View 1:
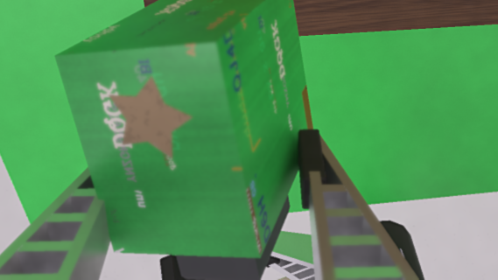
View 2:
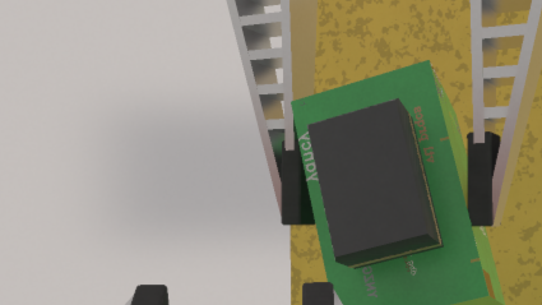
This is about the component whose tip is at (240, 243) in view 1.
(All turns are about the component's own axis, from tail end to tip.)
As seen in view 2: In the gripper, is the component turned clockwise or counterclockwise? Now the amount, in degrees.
counterclockwise, 16 deg
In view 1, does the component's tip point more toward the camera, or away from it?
away
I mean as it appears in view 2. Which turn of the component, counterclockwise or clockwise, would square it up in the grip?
clockwise
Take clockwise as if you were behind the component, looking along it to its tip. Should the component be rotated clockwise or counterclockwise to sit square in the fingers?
counterclockwise
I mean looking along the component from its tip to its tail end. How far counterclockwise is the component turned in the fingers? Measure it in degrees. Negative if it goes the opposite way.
16
